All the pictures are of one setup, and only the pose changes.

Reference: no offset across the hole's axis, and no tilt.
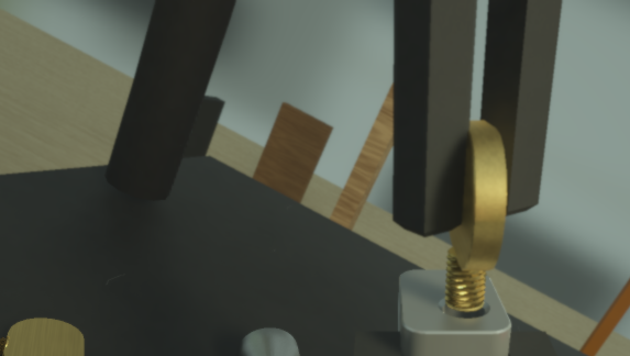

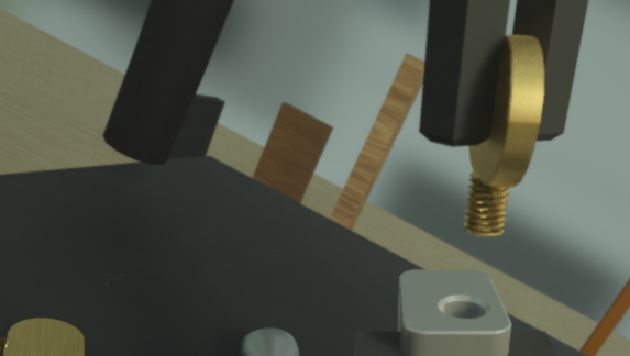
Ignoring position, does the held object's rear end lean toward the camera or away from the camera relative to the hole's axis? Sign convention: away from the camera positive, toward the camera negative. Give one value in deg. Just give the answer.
1
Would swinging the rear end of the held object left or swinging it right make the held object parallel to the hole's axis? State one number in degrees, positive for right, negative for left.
-3
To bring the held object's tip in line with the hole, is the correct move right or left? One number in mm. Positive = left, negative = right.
3
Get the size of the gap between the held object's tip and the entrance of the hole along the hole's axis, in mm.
18 mm

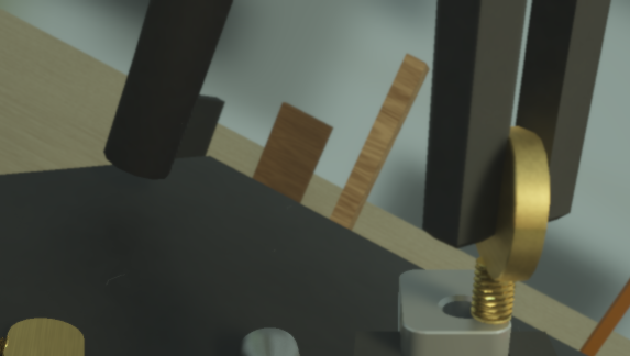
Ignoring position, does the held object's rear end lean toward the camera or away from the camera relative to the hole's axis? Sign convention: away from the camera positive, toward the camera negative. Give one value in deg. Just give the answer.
2
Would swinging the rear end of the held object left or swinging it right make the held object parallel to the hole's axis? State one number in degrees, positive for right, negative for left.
-1
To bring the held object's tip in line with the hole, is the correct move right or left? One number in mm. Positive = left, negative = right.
7
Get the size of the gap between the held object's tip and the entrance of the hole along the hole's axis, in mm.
0 mm

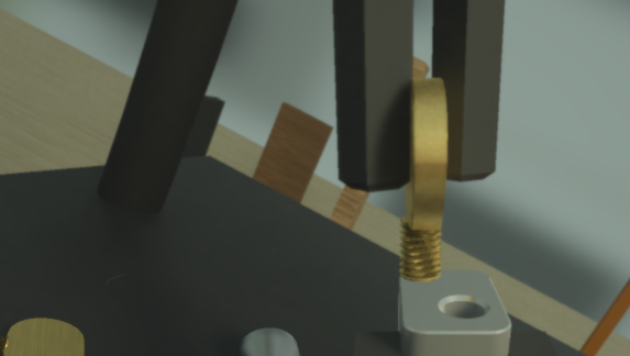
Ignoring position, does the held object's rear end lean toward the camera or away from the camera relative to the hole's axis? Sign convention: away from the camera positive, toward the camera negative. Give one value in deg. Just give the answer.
6
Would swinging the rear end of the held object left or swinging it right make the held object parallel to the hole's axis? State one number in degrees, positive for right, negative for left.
1
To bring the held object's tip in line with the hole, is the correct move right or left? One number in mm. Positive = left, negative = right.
-11
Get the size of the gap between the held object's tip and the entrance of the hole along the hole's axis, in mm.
10 mm

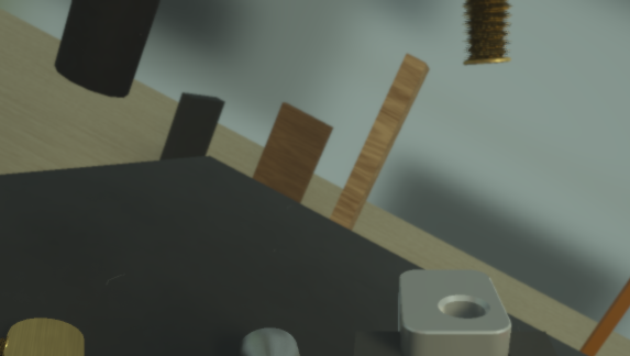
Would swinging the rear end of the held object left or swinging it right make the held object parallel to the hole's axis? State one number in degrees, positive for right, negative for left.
4
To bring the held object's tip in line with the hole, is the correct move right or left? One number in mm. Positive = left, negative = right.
1
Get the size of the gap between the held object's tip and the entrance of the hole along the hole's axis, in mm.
57 mm

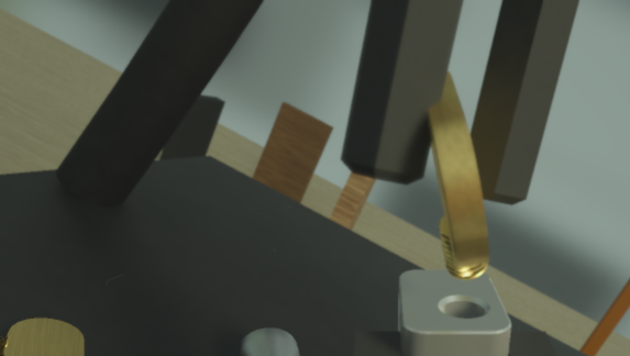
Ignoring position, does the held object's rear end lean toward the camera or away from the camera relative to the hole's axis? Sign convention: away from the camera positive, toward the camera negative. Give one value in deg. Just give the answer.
-24
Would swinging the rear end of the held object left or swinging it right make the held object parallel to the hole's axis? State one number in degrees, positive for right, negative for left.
9
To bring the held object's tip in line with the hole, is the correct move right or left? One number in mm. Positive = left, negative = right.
0
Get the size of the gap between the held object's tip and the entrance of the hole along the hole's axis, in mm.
12 mm

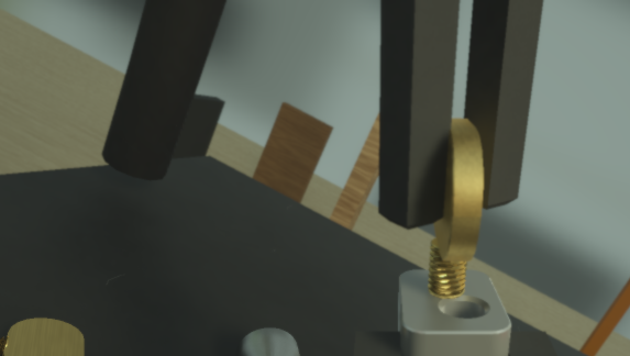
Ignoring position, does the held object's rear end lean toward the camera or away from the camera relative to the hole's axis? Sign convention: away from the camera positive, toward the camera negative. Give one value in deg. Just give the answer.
-2
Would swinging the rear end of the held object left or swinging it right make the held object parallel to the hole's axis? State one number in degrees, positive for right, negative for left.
-1
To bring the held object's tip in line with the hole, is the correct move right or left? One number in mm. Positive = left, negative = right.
-5
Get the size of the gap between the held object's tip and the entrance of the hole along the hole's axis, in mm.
0 mm

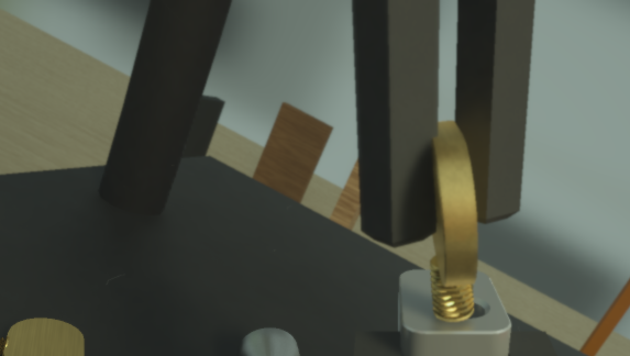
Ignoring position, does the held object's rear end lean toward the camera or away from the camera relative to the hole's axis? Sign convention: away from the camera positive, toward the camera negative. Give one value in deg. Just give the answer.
-5
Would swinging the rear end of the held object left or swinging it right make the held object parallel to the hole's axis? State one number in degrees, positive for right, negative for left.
5
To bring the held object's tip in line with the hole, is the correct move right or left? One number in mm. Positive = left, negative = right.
-2
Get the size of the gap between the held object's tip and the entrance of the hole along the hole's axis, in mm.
1 mm
